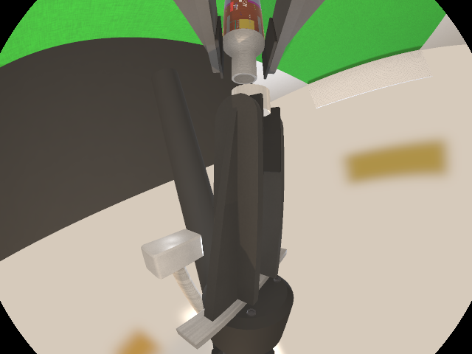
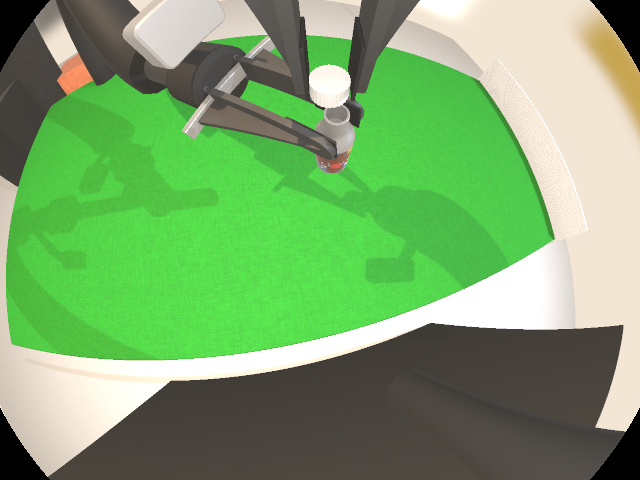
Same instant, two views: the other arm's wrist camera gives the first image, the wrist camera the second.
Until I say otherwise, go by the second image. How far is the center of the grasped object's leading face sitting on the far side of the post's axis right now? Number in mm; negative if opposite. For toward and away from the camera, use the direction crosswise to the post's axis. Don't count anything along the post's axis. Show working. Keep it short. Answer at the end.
The second image: leading end at (329, 92), post at (336, 113)
The first image: leading end at (250, 91), post at (244, 79)
Let g be the gap along the axis, d the offset away from the second image's camera, and s the offset to the right in the second image
s ≈ -4.6 mm
In the second image it looks 10.7 mm out along the axis: 0.52 g + 0.86 d + 0.03 s = 10.7
In the first image it looks 6.8 mm out along the axis: 0.88 g - 0.21 d + 0.42 s = 6.8
Solving: g = 11.3 mm, d = 5.8 mm
So: 5.8
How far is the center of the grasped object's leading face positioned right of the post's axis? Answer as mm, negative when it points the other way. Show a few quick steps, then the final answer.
Leading end at (329, 92), post at (336, 113)
Gap along the axis ≈ 11.3 mm
Pushed straight on, it lands at (328, 104)
Its miss has a component of 8.6 px left
Scale that way ≈ 1.86 px/mm
Offset = 8.6 / 1.86 = 4.6 mm
So: -4.6
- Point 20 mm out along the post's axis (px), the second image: (338, 92)
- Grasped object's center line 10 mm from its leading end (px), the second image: (329, 81)
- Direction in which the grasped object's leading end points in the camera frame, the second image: [0.02, -0.02, 1.00]
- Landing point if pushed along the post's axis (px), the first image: (250, 73)
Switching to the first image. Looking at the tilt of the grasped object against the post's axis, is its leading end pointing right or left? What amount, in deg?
0 degrees
